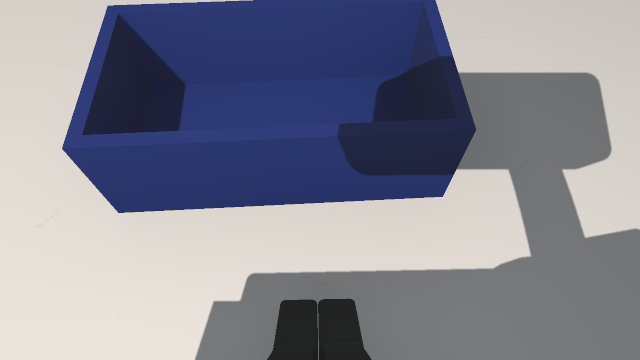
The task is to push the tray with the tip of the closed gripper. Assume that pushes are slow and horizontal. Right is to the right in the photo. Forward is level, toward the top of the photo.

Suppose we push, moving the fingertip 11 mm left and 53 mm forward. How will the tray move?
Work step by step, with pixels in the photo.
The push goes from [317, 316] to [283, 153].
In the photo, it goes mostly up.
The center of mass is at [278, 110]. Projected to the push's height, it's at [280, 125].
The push's line passes through the center of mass.
Pushing up, through the center of mass, slides it with almost no turn.
Answer: It slides along with almost no turn.

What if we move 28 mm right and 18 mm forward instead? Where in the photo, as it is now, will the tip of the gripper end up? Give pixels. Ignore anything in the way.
[415, 251]

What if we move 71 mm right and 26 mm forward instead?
[558, 226]

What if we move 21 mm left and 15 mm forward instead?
[245, 262]
